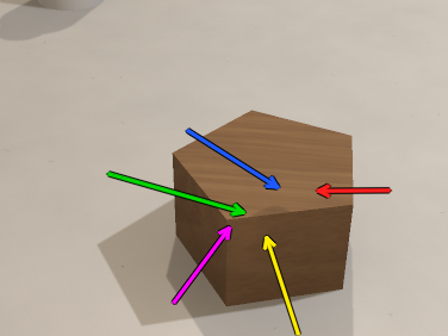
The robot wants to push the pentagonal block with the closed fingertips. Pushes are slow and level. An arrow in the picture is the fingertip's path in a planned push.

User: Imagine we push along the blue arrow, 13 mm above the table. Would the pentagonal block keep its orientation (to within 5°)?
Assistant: No
